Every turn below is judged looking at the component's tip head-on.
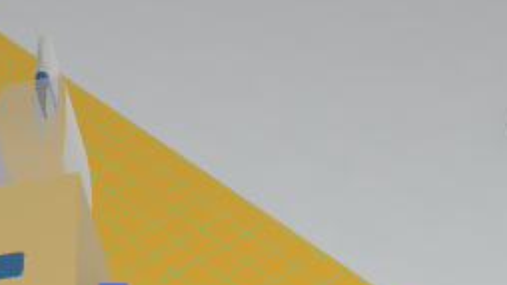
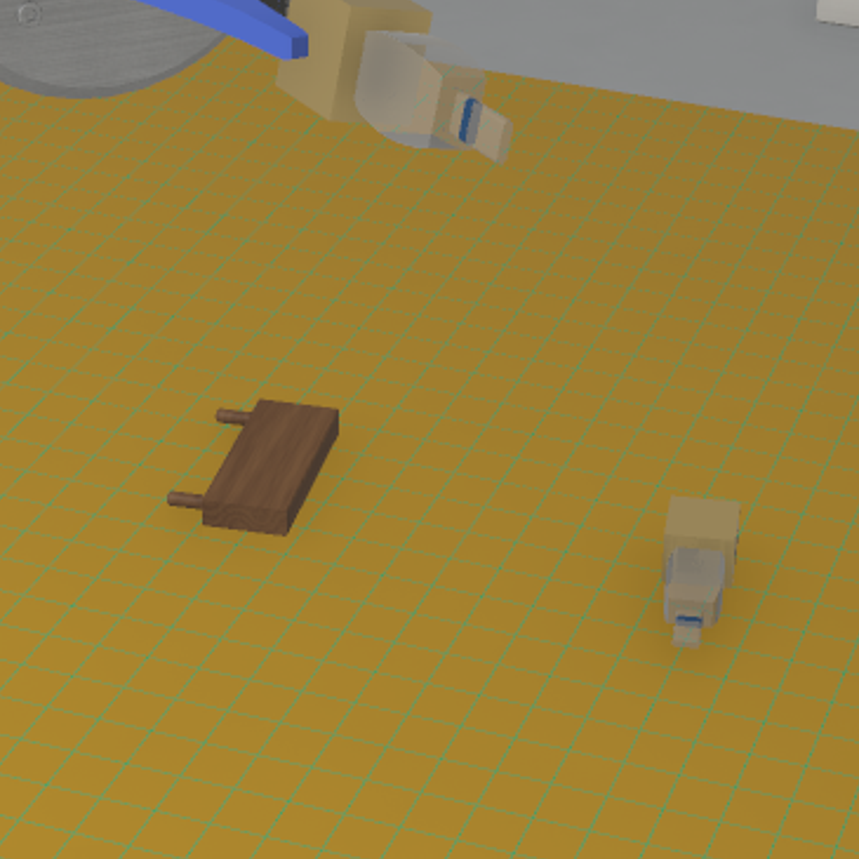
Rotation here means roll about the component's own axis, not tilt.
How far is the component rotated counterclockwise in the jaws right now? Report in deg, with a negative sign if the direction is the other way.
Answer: -12
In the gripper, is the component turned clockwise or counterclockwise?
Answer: Clockwise
